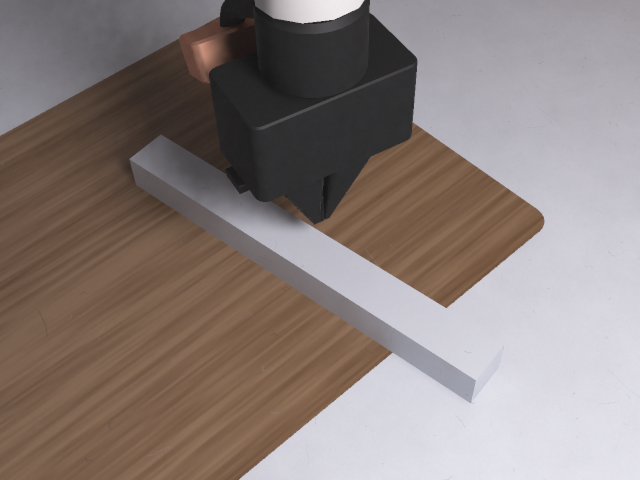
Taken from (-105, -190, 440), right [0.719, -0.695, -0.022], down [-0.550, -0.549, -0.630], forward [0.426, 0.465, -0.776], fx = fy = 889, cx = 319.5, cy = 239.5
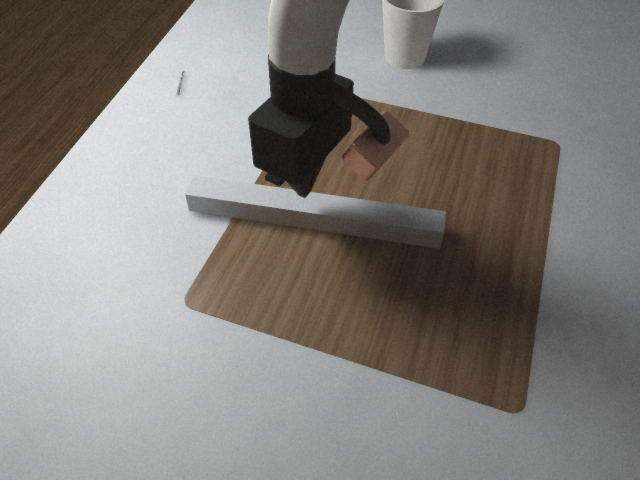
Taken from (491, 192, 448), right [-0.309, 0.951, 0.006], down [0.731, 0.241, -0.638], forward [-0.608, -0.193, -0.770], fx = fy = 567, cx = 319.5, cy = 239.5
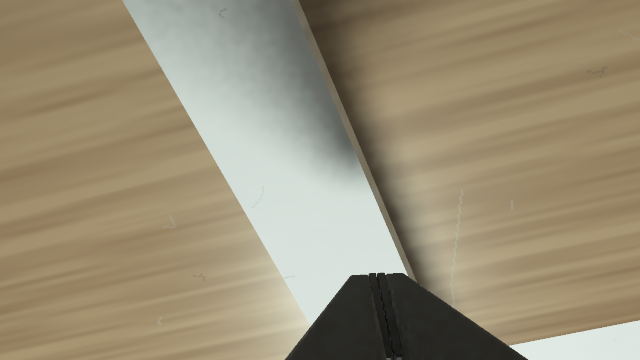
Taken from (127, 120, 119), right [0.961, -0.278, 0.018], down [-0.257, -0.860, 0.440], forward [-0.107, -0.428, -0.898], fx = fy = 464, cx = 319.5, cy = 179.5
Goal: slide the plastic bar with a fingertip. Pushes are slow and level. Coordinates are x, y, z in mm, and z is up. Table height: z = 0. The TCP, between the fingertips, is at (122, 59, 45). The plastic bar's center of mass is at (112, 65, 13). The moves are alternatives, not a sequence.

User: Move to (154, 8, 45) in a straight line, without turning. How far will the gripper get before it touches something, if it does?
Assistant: All the way

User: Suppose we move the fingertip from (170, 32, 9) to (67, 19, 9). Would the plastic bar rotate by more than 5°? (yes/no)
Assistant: yes

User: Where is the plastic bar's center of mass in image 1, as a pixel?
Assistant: (301, 256)
